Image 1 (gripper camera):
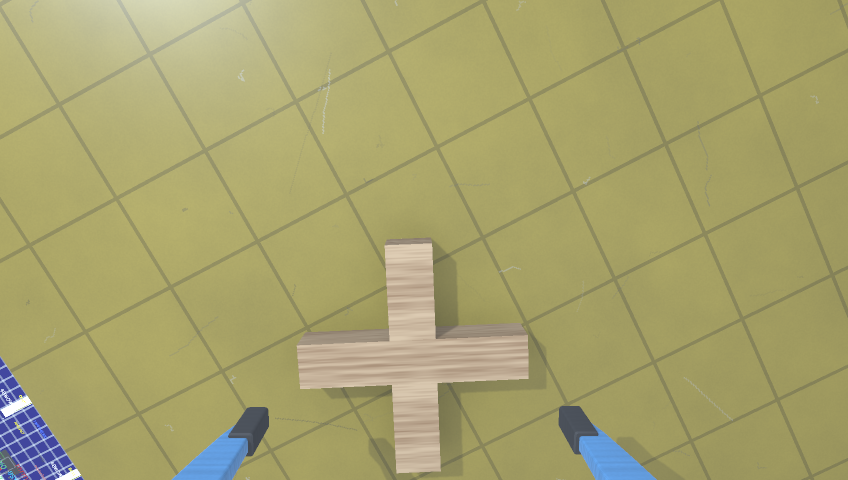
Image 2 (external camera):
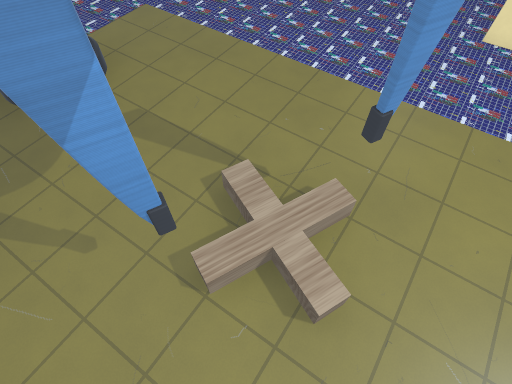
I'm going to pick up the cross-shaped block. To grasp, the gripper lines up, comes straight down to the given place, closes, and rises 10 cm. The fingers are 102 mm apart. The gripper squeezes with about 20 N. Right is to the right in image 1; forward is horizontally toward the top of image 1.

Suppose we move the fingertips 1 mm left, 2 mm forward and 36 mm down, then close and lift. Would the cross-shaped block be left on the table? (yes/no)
yes

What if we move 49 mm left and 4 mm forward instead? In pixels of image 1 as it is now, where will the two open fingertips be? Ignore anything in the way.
(128, 408) and (421, 407)

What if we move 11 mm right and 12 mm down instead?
(308, 402) and (579, 401)

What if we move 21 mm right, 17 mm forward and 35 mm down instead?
(342, 336) and (587, 335)

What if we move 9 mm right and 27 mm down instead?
(311, 383) and (562, 383)

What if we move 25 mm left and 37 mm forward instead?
(191, 316) and (491, 316)

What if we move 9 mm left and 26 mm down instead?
(263, 386) and (517, 385)
